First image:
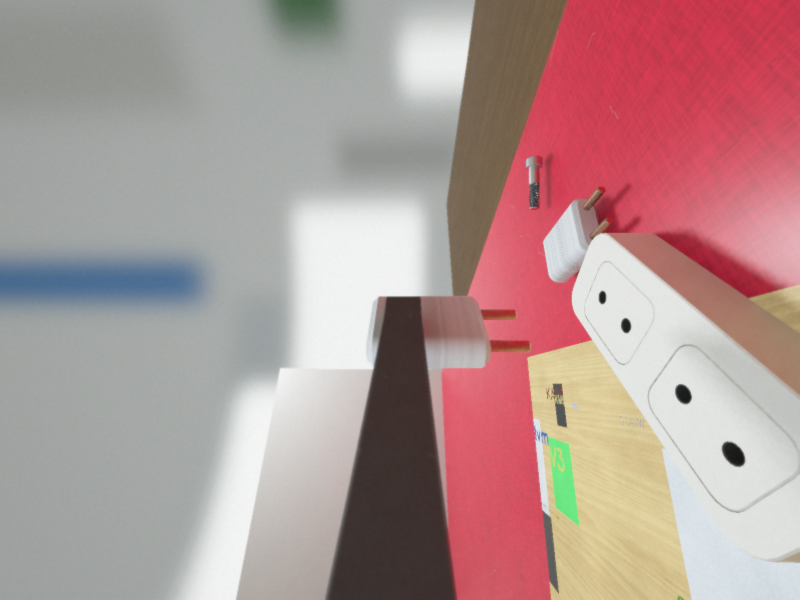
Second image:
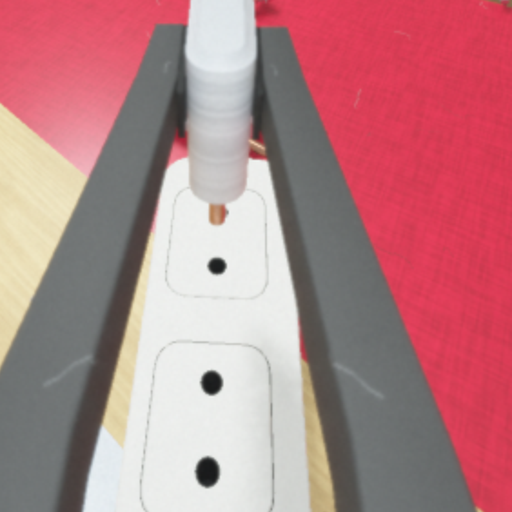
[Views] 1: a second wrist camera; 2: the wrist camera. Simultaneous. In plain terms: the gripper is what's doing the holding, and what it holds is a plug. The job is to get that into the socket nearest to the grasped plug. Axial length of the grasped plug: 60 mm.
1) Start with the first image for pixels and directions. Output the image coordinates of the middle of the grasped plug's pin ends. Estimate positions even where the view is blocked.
(521, 329)
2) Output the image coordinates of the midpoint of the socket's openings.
(613, 310)
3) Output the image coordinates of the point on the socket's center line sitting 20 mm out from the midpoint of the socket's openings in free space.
(565, 310)
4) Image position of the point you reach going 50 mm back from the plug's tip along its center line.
(395, 329)
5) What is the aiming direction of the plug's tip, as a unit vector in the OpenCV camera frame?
[1.00, 0.00, -0.03]
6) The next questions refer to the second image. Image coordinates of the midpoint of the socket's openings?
(218, 238)
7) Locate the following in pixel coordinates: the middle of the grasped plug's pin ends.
(217, 188)
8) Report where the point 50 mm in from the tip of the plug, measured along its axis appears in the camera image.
(221, 43)
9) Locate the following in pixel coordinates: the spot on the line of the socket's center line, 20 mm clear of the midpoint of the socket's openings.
(219, 200)
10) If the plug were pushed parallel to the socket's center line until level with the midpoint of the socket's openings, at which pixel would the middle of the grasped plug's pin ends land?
(215, 272)
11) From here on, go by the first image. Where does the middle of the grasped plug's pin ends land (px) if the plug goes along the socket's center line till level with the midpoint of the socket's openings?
(628, 330)
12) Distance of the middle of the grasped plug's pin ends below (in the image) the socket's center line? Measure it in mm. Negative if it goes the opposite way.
8
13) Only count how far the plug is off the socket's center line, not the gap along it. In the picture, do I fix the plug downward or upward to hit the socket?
Fix it upward in the picture.
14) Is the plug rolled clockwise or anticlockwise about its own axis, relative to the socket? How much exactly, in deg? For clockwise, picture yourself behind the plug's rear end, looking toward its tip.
anticlockwise, 1°
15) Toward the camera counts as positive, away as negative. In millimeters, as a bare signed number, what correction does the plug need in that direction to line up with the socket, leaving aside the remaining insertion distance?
-9
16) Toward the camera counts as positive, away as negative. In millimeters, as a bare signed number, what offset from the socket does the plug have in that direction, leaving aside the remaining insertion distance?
9
